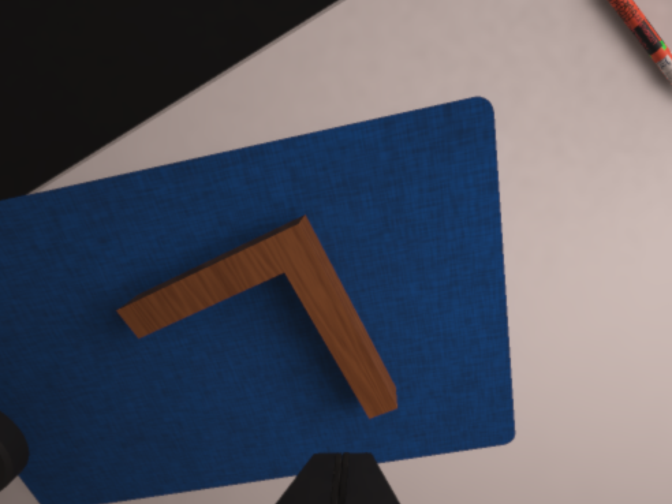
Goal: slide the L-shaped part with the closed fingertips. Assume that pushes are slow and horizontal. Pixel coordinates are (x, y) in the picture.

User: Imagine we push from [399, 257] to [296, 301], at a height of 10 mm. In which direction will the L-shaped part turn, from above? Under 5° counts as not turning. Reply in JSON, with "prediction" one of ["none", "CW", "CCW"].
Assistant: {"prediction": "none"}
